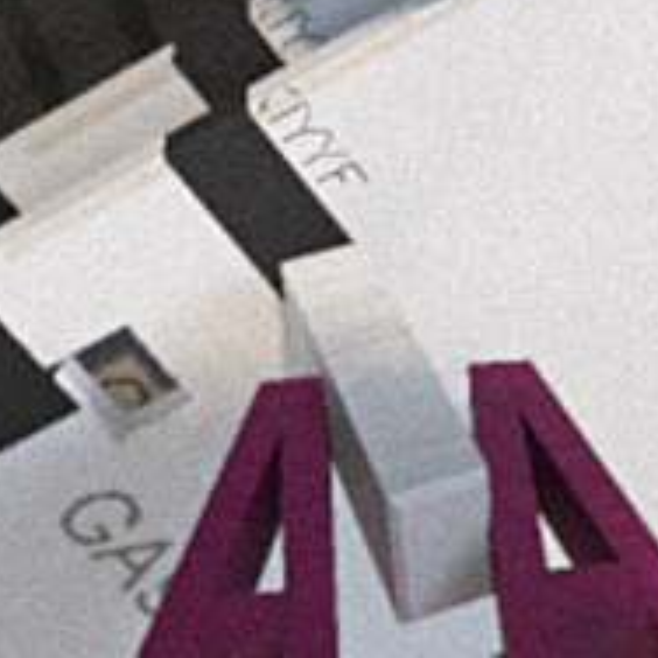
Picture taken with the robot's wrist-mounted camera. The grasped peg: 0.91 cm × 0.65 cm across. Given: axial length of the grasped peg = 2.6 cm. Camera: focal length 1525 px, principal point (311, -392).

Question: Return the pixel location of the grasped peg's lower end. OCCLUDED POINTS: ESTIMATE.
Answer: (326, 301)

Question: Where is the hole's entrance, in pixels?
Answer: (124, 387)

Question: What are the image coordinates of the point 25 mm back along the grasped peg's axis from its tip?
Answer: (440, 539)

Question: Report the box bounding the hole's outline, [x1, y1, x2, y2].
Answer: [53, 329, 193, 442]

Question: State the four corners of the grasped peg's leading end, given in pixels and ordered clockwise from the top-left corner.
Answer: (287, 264), (354, 246), (363, 337), (298, 356)

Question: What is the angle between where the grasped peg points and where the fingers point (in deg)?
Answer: 18 degrees

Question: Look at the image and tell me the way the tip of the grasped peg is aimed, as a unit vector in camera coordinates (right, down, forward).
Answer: [-0.27, -0.16, 0.95]

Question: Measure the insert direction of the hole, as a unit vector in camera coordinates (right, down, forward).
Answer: [-0.03, -0.34, 0.94]

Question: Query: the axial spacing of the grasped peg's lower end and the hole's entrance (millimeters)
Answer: 3.9 mm

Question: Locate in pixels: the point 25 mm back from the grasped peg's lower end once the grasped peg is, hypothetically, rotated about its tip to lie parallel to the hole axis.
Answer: (340, 611)

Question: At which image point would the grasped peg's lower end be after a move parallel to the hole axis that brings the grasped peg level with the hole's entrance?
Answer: (324, 263)

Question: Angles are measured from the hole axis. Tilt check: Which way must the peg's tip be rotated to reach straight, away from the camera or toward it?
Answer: The tip must be rotated 11° toward the camera.

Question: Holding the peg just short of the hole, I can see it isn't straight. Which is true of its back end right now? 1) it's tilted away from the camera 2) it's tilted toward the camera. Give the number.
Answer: 2

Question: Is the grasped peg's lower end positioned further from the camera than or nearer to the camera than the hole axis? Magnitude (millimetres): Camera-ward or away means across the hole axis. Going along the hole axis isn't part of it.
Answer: Nearer, 13.1 mm

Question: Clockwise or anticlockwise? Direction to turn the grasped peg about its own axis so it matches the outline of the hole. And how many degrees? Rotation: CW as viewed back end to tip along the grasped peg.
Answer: Anticlockwise, 28 degrees

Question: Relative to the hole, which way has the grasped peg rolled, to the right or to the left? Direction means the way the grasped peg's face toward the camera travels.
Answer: Right

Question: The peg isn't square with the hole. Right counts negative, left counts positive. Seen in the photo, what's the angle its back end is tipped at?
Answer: -14°

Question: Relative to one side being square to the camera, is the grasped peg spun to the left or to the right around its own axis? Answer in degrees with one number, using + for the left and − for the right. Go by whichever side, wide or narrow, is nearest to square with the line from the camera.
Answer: -17
